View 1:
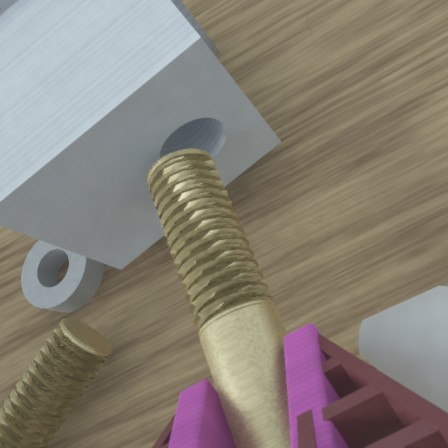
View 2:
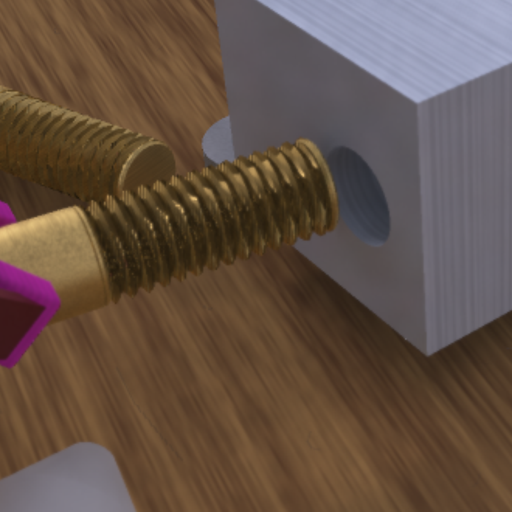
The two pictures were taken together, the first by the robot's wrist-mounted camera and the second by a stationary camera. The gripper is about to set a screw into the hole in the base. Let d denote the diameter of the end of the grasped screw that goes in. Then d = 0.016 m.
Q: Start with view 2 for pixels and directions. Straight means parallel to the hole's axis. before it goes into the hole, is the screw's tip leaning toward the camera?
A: yes
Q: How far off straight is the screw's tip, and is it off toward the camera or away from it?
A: 7°, toward the camera
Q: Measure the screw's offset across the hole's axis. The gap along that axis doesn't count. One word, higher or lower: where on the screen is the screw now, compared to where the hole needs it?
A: higher
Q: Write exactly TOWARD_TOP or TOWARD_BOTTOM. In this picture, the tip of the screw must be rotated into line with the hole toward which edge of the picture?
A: TOWARD_TOP
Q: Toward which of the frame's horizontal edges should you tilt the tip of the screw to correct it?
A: Toward the top edge
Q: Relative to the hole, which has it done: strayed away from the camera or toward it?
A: away
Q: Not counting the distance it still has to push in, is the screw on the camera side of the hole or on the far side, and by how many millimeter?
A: On the far side, 3.5 mm.
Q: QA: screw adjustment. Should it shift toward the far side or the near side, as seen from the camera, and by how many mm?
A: Near side, 3.5 mm
